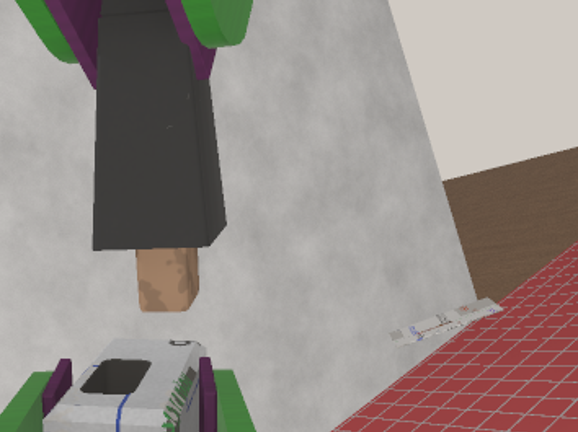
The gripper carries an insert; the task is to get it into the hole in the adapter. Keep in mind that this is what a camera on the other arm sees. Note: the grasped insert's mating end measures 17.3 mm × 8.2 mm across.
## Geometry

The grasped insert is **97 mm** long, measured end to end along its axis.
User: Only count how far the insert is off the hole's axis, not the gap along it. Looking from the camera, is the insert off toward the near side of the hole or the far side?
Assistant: Near side

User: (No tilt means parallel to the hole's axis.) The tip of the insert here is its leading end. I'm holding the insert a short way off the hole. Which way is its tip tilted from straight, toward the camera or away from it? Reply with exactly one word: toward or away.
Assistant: toward

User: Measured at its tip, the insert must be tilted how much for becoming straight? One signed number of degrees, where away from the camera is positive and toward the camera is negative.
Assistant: +2.5°

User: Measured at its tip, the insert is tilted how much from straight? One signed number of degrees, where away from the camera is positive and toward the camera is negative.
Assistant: -2.5°

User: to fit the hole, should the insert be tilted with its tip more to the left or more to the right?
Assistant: left

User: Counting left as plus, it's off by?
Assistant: -9.9 mm

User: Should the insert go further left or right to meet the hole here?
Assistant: left
